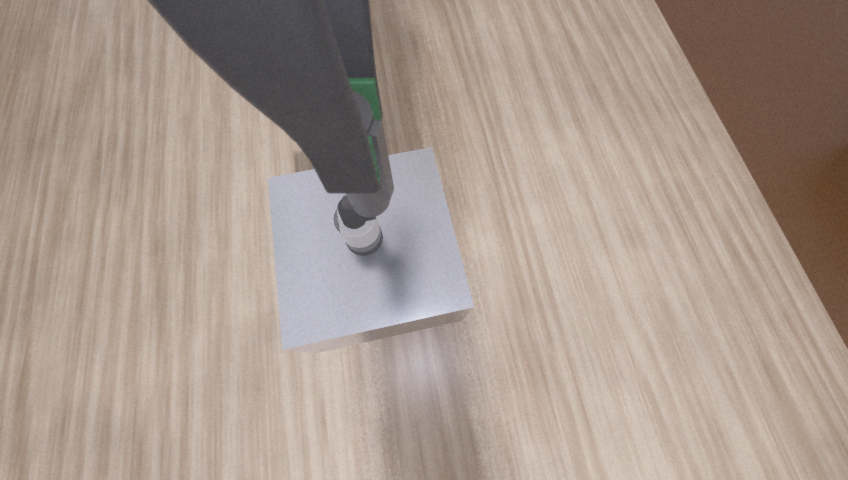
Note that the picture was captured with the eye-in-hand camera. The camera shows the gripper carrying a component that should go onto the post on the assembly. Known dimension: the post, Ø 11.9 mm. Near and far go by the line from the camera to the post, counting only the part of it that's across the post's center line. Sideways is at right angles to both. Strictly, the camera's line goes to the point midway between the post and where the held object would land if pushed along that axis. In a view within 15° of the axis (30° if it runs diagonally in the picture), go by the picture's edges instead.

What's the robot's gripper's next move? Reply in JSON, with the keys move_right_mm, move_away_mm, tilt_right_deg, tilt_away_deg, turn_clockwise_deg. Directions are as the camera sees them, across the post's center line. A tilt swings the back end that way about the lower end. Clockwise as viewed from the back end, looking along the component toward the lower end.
{"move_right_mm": -9.4, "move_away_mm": 4.2, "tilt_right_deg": 1, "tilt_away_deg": 3, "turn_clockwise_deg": 0}
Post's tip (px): (346, 198)
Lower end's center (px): (370, 199)
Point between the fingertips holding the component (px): (356, 153)
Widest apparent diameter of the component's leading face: 40 px
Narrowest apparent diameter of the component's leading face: 36 px
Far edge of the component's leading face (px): (363, 182)
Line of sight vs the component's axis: 24°
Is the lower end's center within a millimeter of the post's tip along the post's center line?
Yes
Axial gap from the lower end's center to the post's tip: 0.5 mm
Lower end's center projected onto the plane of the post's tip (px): (370, 199)
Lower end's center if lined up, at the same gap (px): (345, 198)
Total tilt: 3°
